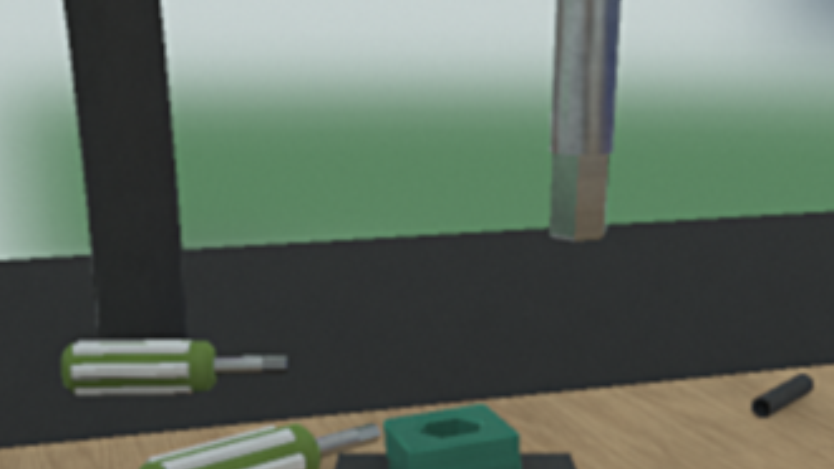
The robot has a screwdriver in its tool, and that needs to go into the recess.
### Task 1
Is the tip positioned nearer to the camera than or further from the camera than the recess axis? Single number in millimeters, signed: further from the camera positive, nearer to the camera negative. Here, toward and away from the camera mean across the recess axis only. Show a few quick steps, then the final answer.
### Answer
Tip at [577, 235], recess at [449, 424]
Gap along the axis ≈ 21.4 mm
Pushed straight in, it lands at [581, 403]
Its miss has a component of 16.0 px further from the camera
Scale that way ≈ 2.66 px/mm
Offset = 16.0 / 2.66 = 6.0 mm
So: +6.0
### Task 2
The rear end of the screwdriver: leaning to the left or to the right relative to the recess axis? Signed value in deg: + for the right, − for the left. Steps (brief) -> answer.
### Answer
Tip at [577, 235]
20 mm back along its center line: [585, 62]
If it were straight, that would be at [573, 62]
The difference has a component of 11.9 px to the right
At about 8.8 px/mm, that's 11.9 / 8.8 = 1.4 mm
Its rear end leans asin(1.4 / 20) = 4° that way, so its tip points to the left
So: +4
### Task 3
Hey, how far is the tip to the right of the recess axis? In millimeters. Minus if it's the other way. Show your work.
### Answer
Tip at [577, 235], recess at [449, 424]
Gap along the axis ≈ 21.4 mm
Pushed straight in, it lands at [581, 403]
Its miss has a component of 132.6 px to the right
Scale that way ≈ 8.05 px/mm
Offset = 132.6 / 8.05 = 16.5 mm
So: +16.5
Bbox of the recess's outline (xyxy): [419, 414, 479, 435]
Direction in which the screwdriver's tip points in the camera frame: [0.00, 0.94, 0.35]
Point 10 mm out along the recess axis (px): [444, 346]
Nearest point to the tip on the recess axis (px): [438, 253]
